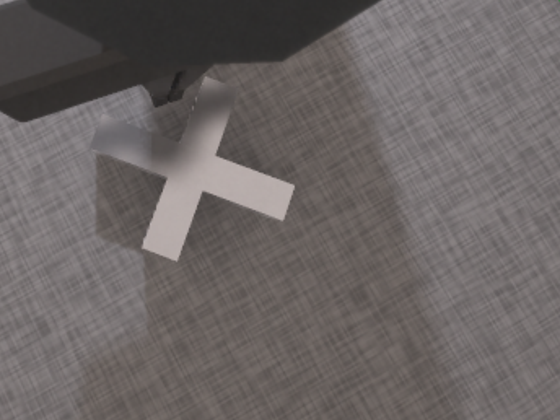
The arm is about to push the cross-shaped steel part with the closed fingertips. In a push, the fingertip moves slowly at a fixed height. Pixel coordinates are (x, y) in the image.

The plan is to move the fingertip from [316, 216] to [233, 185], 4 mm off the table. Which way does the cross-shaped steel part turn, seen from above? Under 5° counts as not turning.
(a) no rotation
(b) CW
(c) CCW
a
